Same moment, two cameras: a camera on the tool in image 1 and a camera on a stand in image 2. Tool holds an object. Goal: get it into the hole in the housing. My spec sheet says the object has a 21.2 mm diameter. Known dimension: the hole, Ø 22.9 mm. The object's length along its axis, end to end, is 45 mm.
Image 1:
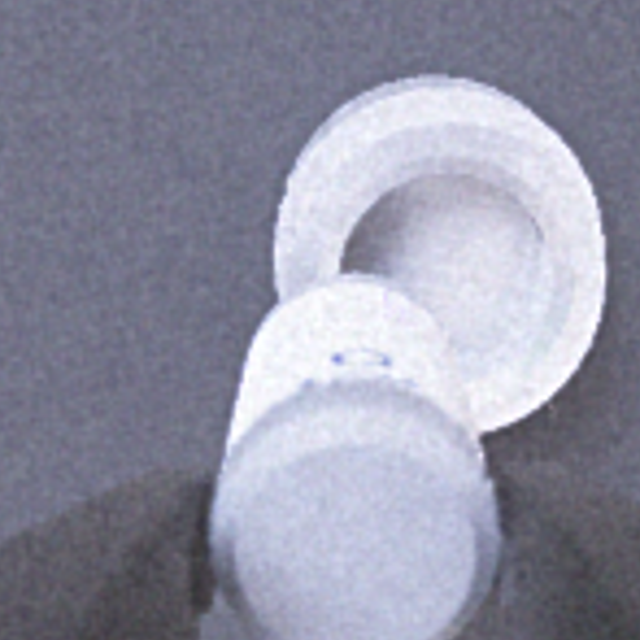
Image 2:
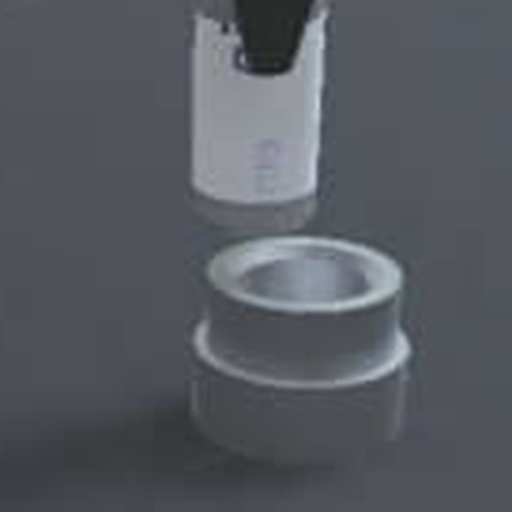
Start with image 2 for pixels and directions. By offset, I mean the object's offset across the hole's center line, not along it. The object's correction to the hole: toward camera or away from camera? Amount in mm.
Toward camera, 7.7 mm.

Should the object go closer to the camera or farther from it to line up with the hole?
Closer

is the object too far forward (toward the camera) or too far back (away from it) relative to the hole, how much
too far back, 7.7 mm

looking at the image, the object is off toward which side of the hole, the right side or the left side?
the left side
